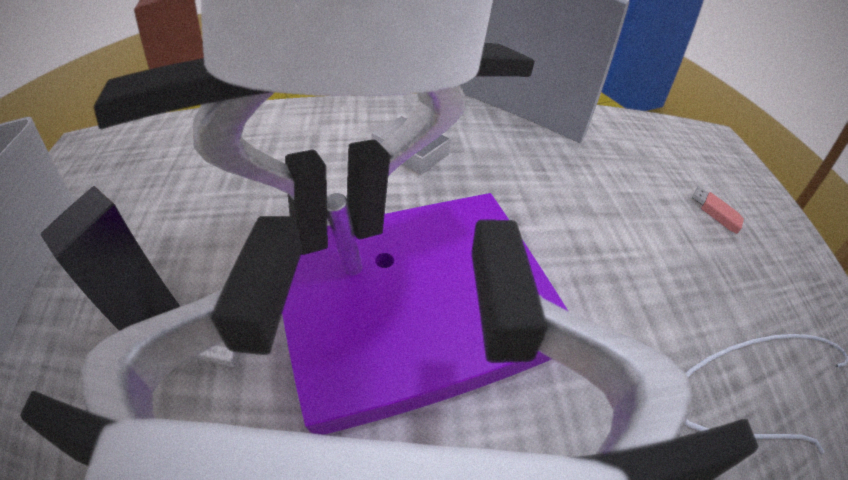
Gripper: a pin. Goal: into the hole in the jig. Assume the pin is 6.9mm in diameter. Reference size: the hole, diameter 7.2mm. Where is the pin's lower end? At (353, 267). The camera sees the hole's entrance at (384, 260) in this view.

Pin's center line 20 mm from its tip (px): (344, 235)
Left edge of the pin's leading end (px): (344, 268)
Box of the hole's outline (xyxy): [375, 252, 394, 267]
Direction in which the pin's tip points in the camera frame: [0.00, 0.57, 0.82]
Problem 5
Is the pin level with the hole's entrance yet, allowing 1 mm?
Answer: Yes
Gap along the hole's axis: 1 mm
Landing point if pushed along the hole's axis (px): (353, 269)
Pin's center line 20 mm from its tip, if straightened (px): (349, 229)
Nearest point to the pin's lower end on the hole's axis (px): (384, 258)
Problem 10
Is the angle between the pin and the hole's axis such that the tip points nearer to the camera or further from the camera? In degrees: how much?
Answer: 6° further
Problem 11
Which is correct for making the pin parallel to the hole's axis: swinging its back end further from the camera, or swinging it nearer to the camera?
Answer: Further
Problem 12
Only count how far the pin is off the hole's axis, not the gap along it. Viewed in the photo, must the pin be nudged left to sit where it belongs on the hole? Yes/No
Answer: No
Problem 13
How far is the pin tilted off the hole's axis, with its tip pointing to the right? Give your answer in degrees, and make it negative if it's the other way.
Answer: 5
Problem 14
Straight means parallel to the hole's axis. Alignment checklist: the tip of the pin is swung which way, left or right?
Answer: right
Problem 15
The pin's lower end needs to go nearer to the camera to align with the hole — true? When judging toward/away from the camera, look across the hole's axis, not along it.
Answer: No
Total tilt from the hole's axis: 8°
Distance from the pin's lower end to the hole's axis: 12 mm
